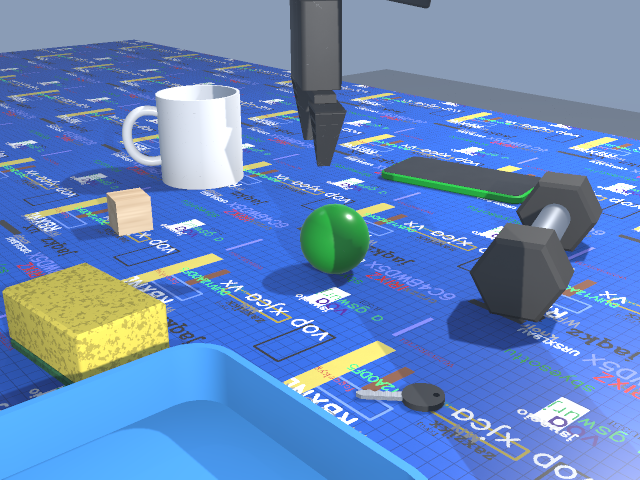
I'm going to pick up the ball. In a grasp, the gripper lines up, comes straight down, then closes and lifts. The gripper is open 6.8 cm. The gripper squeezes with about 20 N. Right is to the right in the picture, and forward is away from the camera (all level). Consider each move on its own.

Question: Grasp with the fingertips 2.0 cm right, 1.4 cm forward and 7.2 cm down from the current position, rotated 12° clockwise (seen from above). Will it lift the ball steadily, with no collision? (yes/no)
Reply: yes

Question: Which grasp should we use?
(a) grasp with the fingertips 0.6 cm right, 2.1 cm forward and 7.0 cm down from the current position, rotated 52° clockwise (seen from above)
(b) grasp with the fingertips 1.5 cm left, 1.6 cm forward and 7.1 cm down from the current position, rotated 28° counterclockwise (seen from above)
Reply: (a)

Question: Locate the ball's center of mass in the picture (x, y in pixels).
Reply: [334, 238]
